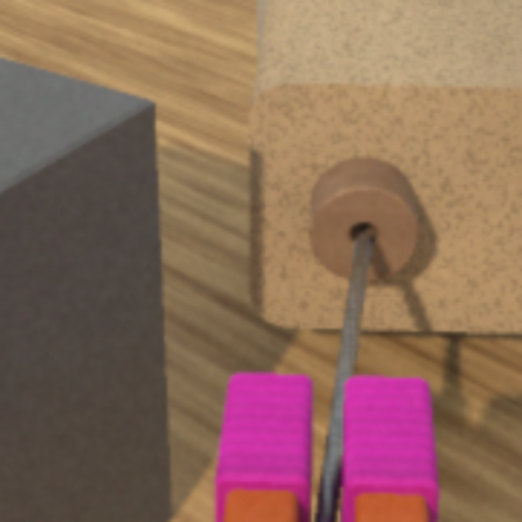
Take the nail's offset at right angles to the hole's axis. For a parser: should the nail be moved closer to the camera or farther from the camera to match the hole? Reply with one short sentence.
It should be moved farther from the camera.
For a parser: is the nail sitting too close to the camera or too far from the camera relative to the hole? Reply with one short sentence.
It is too close to the camera.
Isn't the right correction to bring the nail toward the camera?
No
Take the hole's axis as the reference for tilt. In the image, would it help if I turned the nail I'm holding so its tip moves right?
No
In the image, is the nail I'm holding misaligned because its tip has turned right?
Yes
